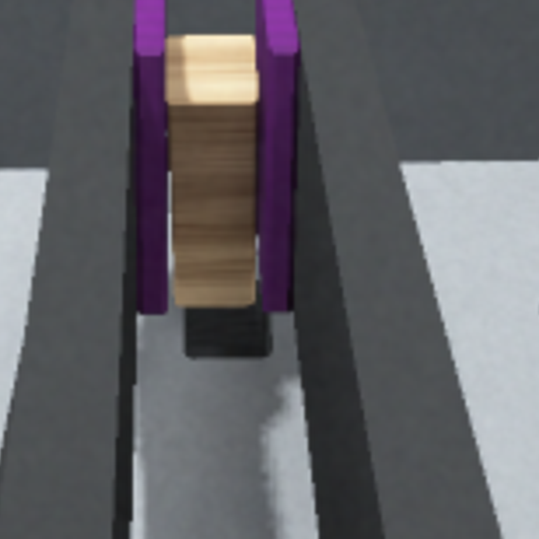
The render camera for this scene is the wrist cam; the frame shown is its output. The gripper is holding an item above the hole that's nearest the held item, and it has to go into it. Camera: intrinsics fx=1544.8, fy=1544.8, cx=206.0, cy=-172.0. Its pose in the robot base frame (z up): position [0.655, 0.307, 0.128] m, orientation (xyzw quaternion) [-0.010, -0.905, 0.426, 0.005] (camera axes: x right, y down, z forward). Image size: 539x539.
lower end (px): (213, 271)
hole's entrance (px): (227, 319)
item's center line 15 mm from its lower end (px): (212, 164)
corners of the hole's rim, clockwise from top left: (182, 282), (268, 280), (273, 358), (183, 359)
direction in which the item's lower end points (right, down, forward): [0.01, 0.77, 0.64]
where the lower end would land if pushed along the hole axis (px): (213, 312)
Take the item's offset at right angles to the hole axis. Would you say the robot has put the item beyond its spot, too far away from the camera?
Yes
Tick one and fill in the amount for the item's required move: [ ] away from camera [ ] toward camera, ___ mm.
Toward camera, 0.7 mm
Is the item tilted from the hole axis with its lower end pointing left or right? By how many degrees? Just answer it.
1° right
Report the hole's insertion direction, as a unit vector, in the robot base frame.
[0.00, 0.00, -1.00]
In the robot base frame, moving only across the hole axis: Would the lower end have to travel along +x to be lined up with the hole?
no
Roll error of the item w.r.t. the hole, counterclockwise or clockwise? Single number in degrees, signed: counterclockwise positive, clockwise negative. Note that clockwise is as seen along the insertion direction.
0
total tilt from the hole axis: 1°
